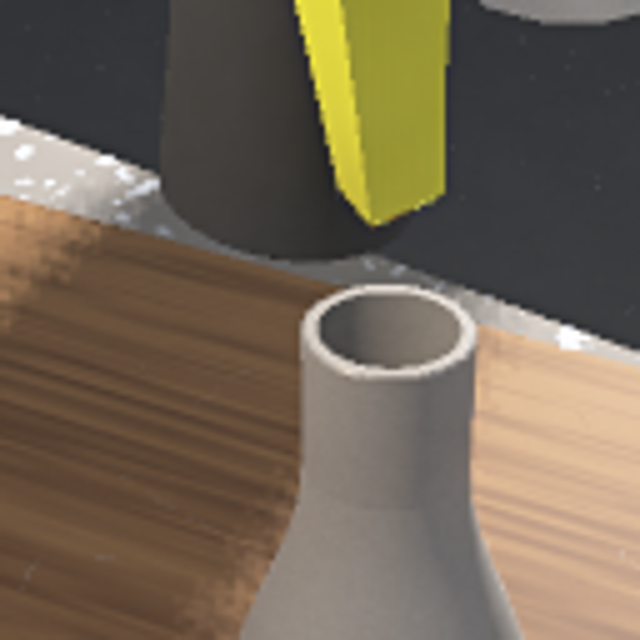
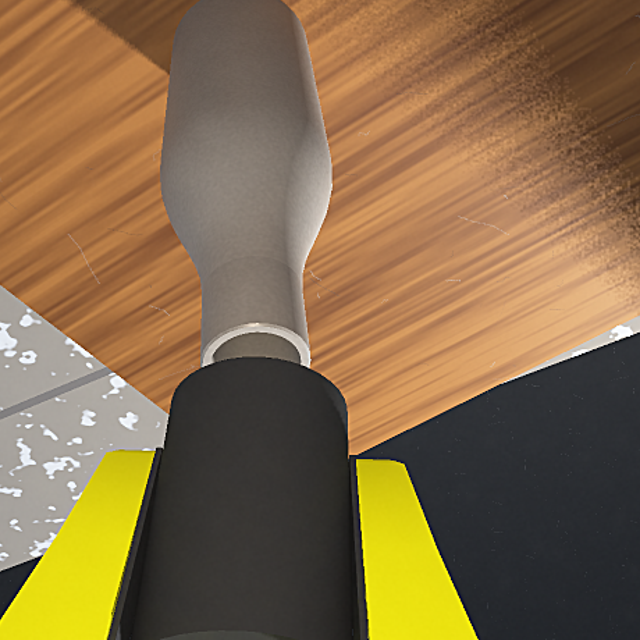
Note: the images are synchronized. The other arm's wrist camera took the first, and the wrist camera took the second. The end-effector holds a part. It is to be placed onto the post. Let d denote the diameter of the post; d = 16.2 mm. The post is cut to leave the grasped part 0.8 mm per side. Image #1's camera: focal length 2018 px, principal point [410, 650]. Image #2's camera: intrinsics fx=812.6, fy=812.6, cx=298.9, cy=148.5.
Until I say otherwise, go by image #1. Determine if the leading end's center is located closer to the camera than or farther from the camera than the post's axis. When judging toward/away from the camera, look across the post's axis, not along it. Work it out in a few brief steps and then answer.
Image #1: leading end at [287, 191], post at [389, 329]
Image #2: leading end at [259, 410], post at [255, 364]
Let g be the gap along the axis, d the offset away from image #1's camera, and s the offset to the right in image #1
s ≈ -8.9 mm
In image #1 it looks 11.2 mm out along the axis: 0.85 g + 0.53 d + 0.01 s = 11.2
In image #2 it looks 0.2 mm across the axis (right is positive): 0.88 d - 0.48 s = 0.2
Solving: g = 16.2 mm, d = -4.6 mm
Final answer: Closer
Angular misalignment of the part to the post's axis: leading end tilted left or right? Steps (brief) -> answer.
Leading end at [287, 191]
10 mm back along its center line: [300, 83]
If it were straight, that would be at [285, 78]
The difference has a component of 15.3 px right
At about 12.46 px/mm, that's 15.3 / 12.46 = 1.2 mm
Its back end leans asin(1.2 / 10) = 7° that way, so its leading end points left
Final answer: Left
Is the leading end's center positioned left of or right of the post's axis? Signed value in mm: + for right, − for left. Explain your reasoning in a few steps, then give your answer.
Leading end at [287, 191], post at [389, 329]
Gap along the axis ≈ 16.3 mm
Pushed straight on, it lands at [290, 356]
Its miss has a component of 99.5 px left
Scale that way ≈ 11.13 px/mm
Offset = 99.5 / 11.13 = 8.9 mm
Final answer: -8.9
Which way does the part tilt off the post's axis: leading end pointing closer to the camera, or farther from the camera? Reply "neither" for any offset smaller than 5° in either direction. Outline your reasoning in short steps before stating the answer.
If it were straight, the part would be seen about 62° from end-on
It's seen about 59° from end-on
Its back end leans 62 - 59 = 3° closer to the camera, so its leading end points farther from the camera
Final answer: neither
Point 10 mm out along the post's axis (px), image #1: [391, 231]
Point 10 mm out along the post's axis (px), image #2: [258, 421]
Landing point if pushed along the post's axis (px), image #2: [254, 314]
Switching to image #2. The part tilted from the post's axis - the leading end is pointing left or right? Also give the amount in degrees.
6° right
